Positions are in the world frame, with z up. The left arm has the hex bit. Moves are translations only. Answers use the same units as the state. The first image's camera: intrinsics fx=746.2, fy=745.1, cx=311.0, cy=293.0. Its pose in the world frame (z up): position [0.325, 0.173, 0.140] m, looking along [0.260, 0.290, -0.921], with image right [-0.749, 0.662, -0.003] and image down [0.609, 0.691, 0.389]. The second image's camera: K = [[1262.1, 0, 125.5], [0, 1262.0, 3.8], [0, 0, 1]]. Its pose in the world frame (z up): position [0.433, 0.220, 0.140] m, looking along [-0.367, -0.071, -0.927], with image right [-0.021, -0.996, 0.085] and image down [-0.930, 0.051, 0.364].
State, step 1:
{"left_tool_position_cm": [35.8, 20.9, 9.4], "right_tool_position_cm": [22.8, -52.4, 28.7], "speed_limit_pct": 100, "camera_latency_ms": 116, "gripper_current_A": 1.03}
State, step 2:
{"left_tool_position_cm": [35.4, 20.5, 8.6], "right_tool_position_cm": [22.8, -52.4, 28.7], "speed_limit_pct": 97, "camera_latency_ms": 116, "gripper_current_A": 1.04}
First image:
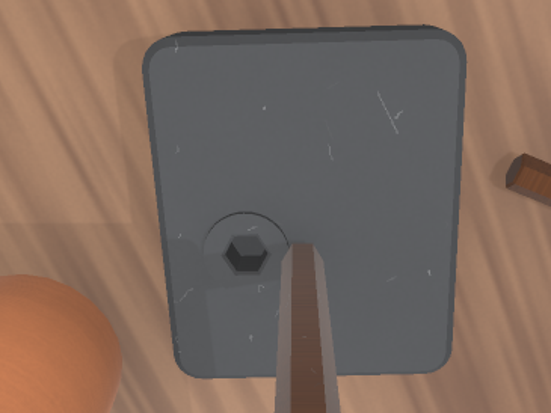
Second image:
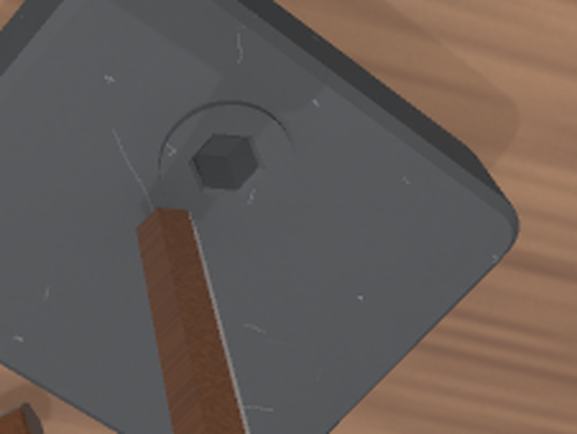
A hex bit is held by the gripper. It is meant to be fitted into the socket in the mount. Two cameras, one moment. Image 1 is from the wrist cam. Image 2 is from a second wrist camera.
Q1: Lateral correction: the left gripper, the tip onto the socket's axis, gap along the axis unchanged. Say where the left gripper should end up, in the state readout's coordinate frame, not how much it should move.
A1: [36.1, 19.8, 8.6]

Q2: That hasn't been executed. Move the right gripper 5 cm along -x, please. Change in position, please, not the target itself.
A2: [-5.0, 0.0, 0.0]
